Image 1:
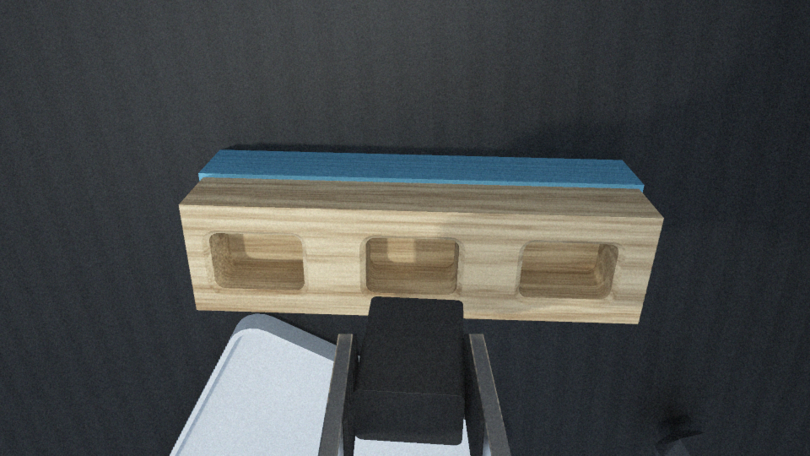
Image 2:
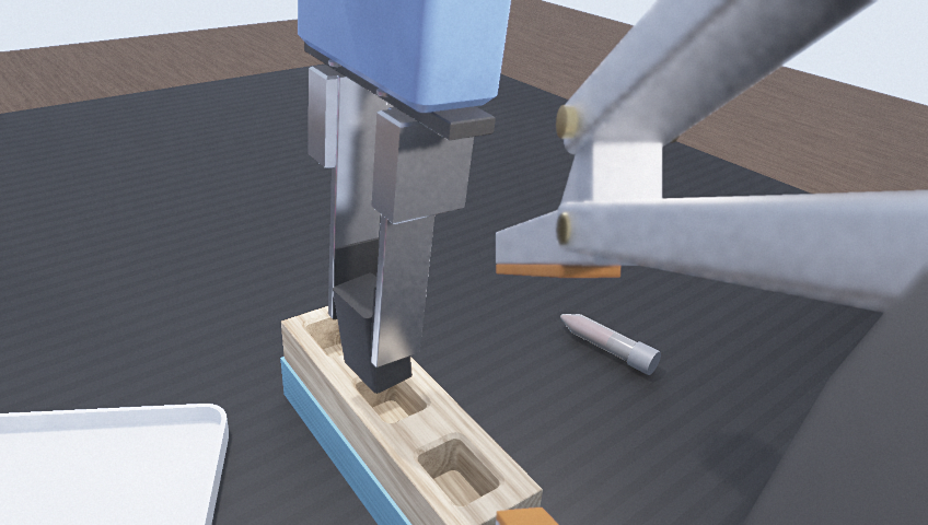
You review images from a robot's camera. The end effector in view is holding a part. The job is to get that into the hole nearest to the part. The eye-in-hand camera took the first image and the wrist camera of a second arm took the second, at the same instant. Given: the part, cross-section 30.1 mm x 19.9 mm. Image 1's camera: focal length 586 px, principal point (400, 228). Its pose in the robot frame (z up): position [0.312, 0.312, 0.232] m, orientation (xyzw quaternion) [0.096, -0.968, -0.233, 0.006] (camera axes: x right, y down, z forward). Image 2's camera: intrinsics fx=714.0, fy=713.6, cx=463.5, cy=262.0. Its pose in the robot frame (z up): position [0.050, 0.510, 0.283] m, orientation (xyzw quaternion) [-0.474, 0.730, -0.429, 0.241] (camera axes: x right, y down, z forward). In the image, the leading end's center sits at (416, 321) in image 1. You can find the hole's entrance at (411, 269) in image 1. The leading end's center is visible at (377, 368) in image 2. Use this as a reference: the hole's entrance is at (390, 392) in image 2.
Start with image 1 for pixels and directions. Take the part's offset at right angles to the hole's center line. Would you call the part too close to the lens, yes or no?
No
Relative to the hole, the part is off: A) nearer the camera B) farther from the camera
B
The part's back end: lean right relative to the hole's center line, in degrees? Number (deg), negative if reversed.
-3
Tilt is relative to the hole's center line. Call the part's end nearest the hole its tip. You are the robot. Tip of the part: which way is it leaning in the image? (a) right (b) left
a
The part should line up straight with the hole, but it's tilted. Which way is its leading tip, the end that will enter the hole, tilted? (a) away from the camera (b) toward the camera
b
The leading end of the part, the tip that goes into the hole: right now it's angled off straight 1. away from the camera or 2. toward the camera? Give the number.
2
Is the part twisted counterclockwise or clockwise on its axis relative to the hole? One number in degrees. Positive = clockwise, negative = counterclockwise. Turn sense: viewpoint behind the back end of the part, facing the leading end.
-1
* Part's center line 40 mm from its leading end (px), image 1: (408, 417)
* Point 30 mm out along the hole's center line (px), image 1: (410, 319)
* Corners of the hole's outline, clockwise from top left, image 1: (364, 239), (460, 242), (456, 298), (365, 295)
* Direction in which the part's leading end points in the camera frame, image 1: [0.08, -0.52, 0.85]
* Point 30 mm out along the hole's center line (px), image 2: (390, 342)
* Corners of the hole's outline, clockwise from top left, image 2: (352, 381), (393, 365), (429, 403), (387, 422)
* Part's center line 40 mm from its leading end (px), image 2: (368, 295)
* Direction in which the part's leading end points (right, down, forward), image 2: [0.04, 0.85, 0.52]
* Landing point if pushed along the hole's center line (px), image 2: (378, 401)
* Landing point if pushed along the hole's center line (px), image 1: (416, 289)
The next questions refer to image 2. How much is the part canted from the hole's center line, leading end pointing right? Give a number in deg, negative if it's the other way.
5
